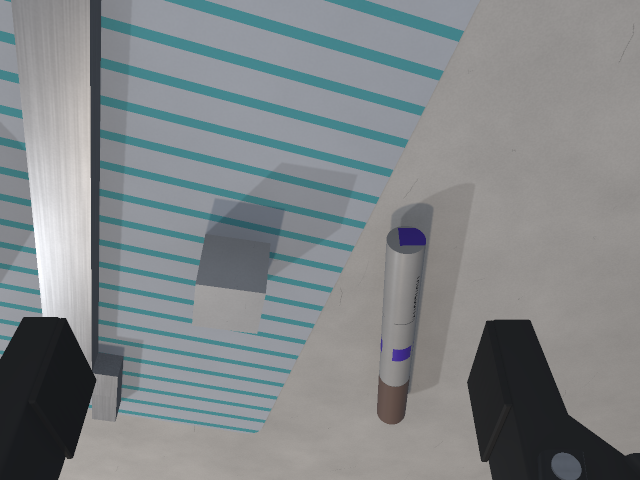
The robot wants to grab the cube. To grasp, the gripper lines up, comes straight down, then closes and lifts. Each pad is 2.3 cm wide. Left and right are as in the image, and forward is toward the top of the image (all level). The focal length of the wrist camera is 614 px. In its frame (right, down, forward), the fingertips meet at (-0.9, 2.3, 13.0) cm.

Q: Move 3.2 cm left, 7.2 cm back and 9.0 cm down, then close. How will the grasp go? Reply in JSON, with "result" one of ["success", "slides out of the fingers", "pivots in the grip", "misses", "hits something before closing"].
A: {"result": "success"}

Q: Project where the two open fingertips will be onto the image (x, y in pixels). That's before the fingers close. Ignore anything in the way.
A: (115, 262) and (323, 263)

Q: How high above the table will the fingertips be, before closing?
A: 1.8 cm

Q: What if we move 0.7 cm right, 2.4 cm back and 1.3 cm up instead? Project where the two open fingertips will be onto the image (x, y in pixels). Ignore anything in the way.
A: (127, 459) and (498, 462)

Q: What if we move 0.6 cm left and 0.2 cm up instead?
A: (51, 358) and (448, 360)

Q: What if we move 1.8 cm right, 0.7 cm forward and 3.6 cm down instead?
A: (188, 211) and (528, 212)
